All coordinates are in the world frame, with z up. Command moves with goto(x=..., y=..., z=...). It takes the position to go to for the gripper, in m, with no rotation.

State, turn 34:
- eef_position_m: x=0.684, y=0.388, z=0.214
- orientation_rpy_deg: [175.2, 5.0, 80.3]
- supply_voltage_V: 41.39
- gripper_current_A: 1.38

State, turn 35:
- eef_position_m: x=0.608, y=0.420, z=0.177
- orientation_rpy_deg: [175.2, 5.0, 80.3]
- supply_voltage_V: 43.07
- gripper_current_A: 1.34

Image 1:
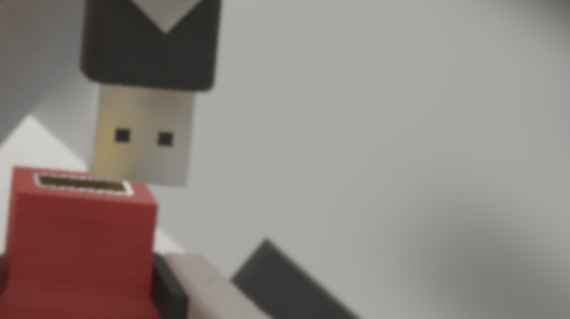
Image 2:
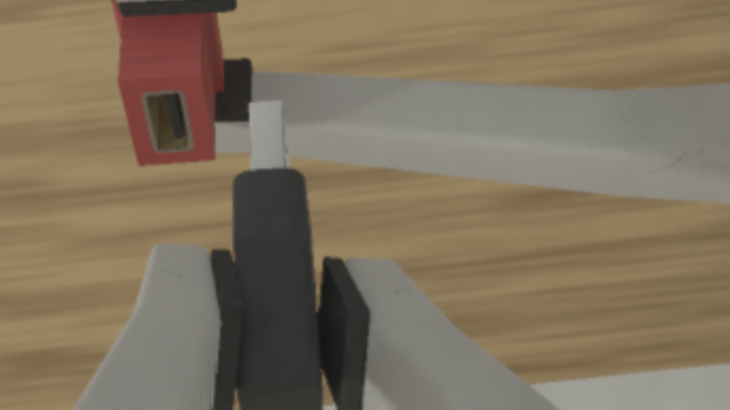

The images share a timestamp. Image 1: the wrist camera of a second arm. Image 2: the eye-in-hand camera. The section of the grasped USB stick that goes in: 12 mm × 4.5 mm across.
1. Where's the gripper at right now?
x=0.608, y=0.420, z=0.177
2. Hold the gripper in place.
goto(x=0.608, y=0.420, z=0.177)
